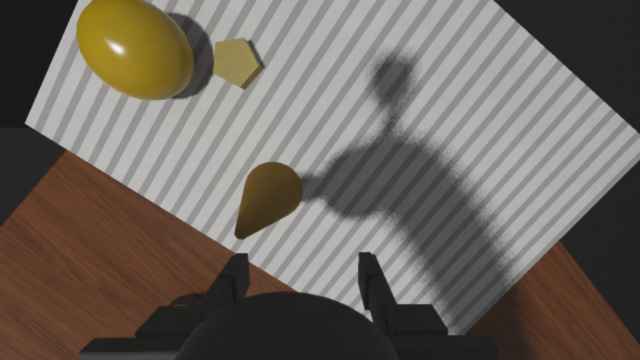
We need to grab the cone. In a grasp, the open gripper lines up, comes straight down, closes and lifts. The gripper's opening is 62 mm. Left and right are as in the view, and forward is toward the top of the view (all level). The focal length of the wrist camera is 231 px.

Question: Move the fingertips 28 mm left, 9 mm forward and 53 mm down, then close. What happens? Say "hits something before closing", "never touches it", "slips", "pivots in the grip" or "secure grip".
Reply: secure grip
